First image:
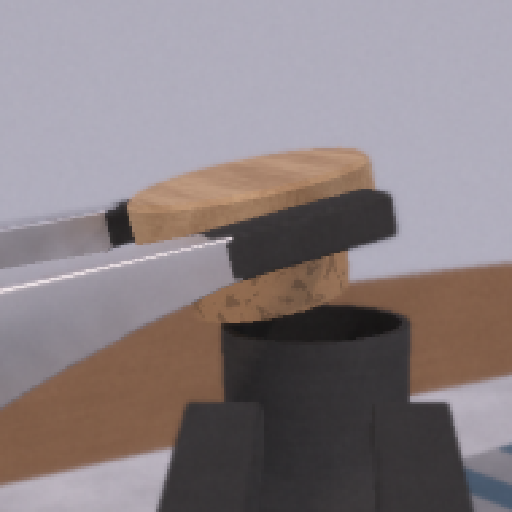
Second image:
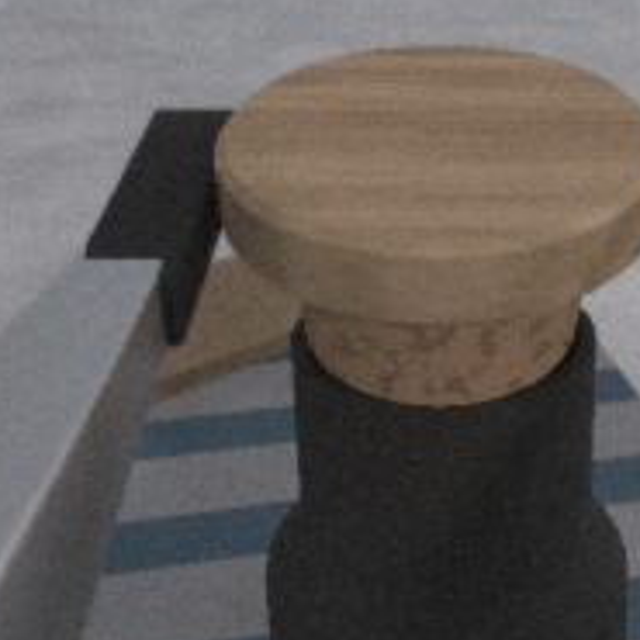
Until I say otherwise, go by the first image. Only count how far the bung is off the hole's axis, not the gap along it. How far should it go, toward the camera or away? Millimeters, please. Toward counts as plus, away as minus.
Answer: -3.4 mm
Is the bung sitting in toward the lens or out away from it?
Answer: in
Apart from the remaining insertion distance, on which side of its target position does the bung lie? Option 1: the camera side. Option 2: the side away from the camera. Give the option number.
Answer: 1
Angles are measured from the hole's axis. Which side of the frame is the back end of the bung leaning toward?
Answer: Left
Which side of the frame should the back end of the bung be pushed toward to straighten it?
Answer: Right
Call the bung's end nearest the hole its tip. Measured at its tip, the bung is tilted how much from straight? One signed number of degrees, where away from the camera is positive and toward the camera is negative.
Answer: +5°
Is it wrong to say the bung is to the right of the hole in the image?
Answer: Yes
